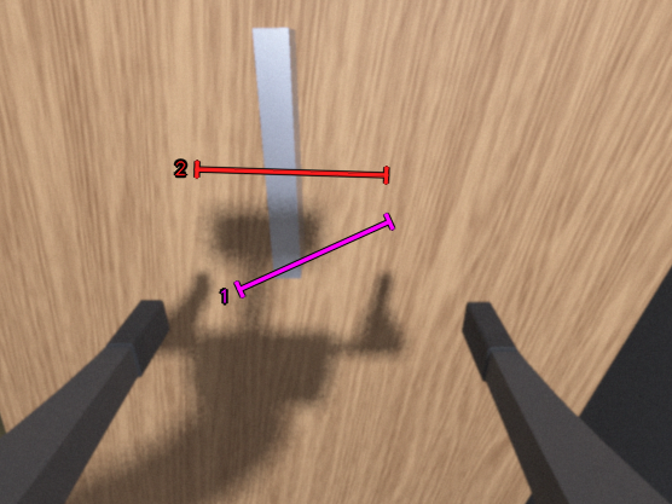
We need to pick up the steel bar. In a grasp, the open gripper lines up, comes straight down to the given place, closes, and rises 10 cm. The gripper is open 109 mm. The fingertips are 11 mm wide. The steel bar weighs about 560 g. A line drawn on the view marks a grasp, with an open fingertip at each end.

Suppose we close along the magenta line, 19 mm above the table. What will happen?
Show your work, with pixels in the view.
Open fingertips: [239, 289] and [389, 221]
Way in: clear.
The fingers overlap it by 12 mm from their tips.
Width at the pads: 20 mm
Once gripped, the pads press on it about 10° from head-on.
Weight: about 560 g
Center of mass: [283, 162], 66 mm horizontally from the middle of where it's gripped
That's more twist than the pads can resist.
Answer: It swings in the fingers, since they grip too far from its center of mass.
